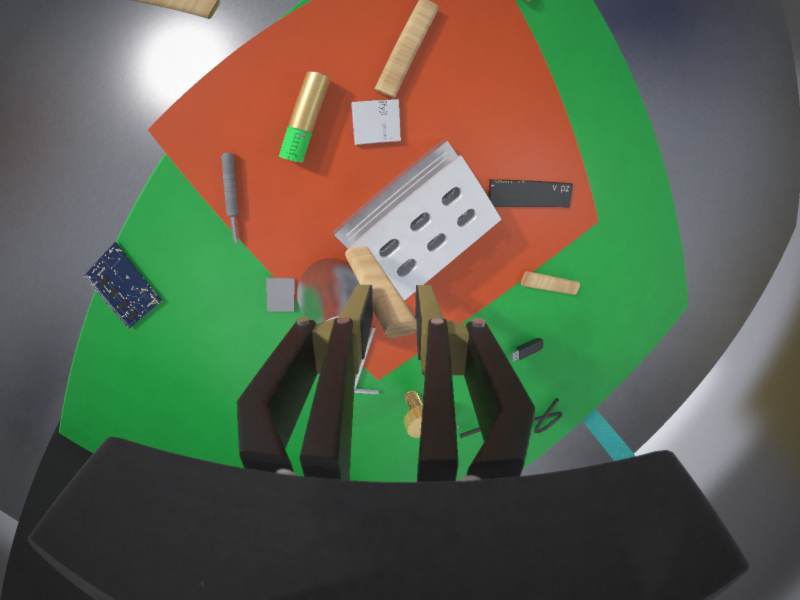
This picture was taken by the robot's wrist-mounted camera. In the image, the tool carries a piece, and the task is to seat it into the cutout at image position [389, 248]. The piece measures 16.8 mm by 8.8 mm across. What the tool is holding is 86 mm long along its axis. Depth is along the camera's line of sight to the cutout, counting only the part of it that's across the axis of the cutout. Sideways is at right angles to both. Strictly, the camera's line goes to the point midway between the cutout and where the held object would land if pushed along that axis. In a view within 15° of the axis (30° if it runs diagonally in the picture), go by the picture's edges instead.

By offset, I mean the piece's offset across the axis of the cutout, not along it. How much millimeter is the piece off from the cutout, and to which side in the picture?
20.8 mm to the left

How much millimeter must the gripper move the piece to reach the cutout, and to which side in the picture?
20.8 mm to the right

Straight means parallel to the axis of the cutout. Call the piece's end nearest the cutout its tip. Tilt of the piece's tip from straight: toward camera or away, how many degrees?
Toward, 5°

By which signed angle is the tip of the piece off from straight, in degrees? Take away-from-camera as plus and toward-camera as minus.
-5°

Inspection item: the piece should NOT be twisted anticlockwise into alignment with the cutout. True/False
False

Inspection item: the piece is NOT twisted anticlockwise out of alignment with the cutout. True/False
True

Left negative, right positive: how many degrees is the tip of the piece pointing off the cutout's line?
-3°

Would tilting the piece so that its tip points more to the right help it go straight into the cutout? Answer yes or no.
yes

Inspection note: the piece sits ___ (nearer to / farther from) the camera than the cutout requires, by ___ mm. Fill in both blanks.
Nearer to, 16.1 mm

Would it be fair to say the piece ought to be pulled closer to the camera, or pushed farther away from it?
pushed

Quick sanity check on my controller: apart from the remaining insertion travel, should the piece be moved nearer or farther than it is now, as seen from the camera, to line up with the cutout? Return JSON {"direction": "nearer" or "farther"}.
{"direction": "farther"}
